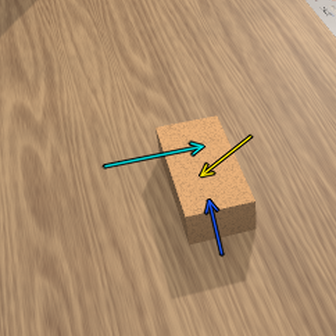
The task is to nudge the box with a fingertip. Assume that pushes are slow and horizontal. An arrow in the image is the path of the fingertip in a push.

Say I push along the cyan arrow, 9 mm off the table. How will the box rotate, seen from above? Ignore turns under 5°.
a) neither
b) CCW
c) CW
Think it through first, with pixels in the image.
The push goes from (104, 166) to (202, 146).
In the image, it goes mostly right.
The center of mass is at (203, 176). Projected to the push's height, it's at (204, 181).
The push's line passes above the center of mass.
Pushing right, above the center of mass, turns it clockwise.
Answer: c
